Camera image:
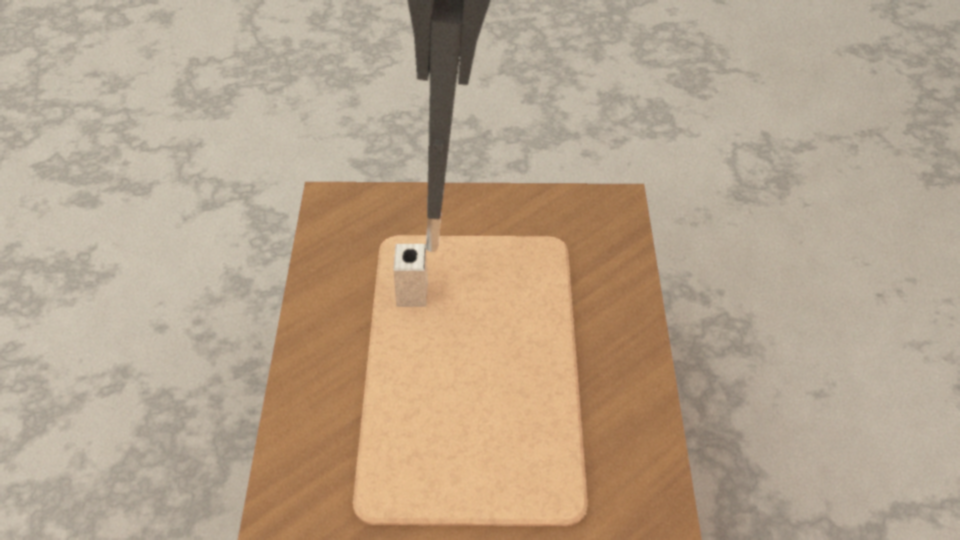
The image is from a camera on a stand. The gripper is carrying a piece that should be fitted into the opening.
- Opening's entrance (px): (409,255)
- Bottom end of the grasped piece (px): (432,245)
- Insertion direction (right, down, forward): [0.00, 0.69, 0.72]
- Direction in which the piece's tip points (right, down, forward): [-0.08, 0.66, 0.74]
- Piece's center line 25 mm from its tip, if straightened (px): (428,163)
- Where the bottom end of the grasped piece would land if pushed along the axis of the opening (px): (432,256)
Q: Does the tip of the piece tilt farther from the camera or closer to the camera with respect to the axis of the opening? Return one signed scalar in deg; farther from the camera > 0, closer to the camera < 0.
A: 3
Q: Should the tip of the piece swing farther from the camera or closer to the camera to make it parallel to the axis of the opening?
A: Closer
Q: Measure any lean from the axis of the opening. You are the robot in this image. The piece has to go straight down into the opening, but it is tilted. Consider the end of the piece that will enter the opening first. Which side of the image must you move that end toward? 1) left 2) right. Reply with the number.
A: 2
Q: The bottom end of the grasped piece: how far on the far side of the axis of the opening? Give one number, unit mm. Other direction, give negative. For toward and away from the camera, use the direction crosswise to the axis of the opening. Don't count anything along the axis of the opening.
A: -0.6
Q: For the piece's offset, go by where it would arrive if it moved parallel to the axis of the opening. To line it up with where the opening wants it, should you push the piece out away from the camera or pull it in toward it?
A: Push out
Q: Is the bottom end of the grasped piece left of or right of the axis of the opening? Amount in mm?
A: 5.4 mm right
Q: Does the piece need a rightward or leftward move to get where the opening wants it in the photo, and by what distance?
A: Leftward, 5.4 mm
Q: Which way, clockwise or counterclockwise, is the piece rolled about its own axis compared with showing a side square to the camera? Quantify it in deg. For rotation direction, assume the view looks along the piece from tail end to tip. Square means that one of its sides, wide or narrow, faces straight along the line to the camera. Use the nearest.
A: 3 deg clockwise
